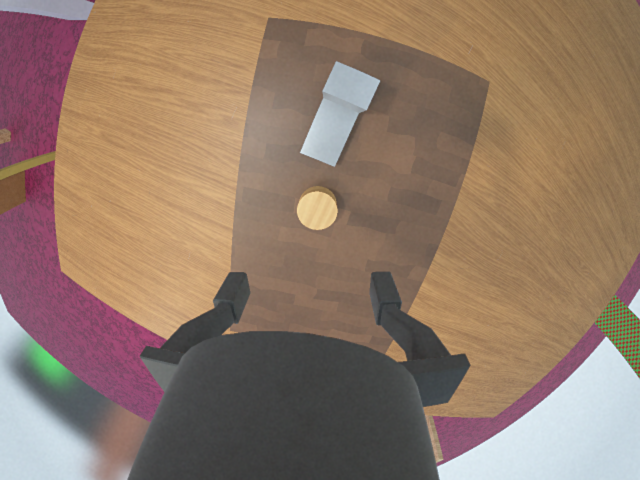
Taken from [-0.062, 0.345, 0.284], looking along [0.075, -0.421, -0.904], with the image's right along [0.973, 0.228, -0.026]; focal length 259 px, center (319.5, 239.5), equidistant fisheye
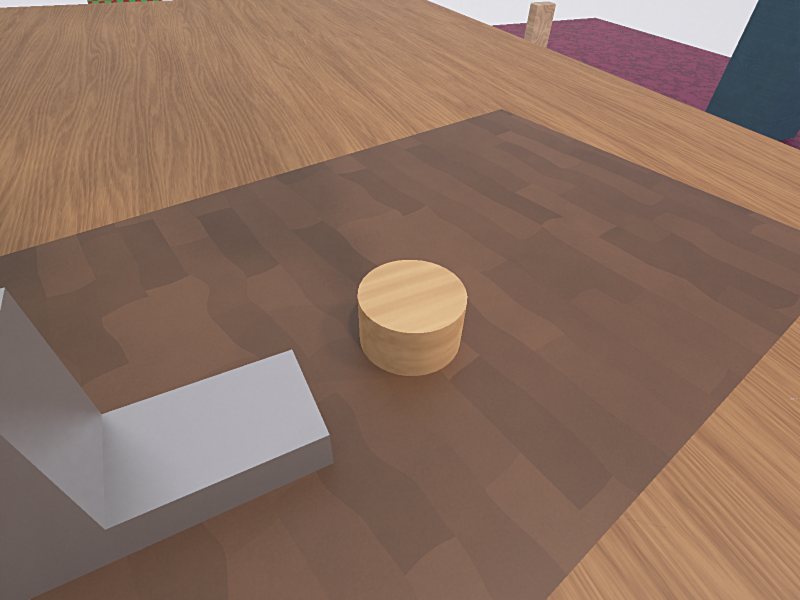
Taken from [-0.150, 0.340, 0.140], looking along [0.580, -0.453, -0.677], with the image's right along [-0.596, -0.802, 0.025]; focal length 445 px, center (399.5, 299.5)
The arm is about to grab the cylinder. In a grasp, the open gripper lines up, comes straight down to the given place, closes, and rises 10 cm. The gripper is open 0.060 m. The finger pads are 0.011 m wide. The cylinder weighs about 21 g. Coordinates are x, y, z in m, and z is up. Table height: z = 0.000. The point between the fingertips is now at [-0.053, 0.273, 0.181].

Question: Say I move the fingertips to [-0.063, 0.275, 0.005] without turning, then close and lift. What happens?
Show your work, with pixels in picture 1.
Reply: Open fingertips: [283, 188] and [337, 187]
Their height above the table: 0.005 m
Way in: clear.
The fingers overlap it by 0.019 m from their tips.
They meet a corner or a slope.
That's too steep for friction to hold.
Answer: It slips out as the fingers close.

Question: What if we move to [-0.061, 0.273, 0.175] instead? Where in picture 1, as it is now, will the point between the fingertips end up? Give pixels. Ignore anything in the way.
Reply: [293, 274]

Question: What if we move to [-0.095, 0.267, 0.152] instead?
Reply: [240, 248]

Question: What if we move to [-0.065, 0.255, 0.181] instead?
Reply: [279, 306]

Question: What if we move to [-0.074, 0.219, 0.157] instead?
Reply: [264, 319]
